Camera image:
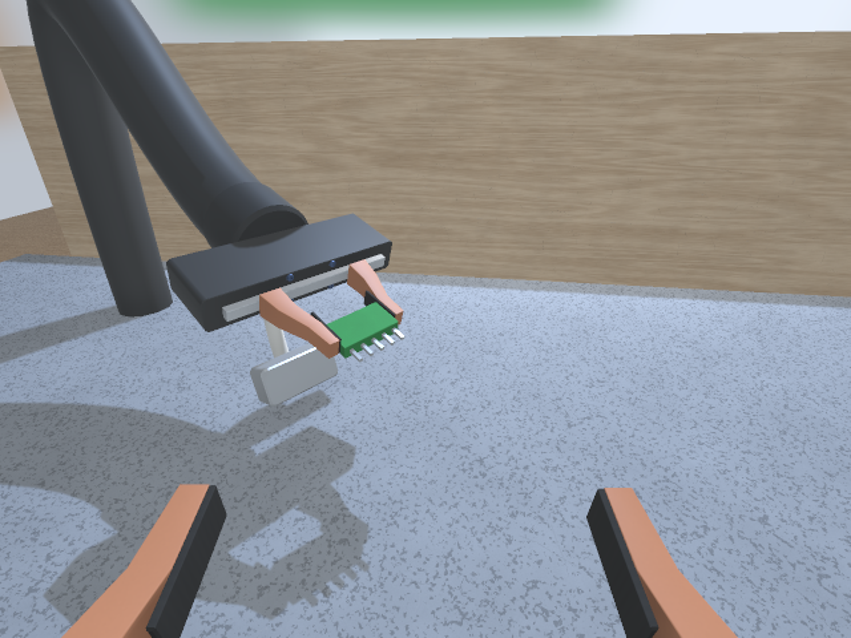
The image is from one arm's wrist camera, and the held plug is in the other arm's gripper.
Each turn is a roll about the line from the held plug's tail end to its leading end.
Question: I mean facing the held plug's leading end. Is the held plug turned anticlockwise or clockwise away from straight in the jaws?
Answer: anticlockwise
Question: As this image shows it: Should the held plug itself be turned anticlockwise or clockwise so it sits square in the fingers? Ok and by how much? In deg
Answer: clockwise, 6°
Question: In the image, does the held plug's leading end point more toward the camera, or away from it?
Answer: toward
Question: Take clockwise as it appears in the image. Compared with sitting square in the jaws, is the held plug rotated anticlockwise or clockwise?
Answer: anticlockwise
